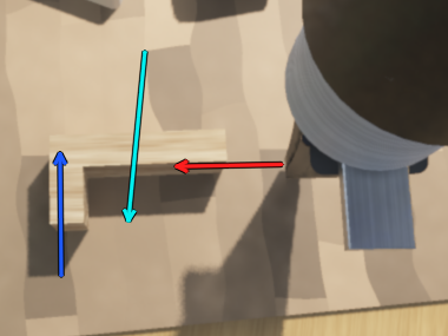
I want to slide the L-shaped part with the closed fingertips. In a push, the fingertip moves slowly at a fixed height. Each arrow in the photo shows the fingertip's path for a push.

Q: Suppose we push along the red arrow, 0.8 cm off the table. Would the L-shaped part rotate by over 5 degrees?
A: No.
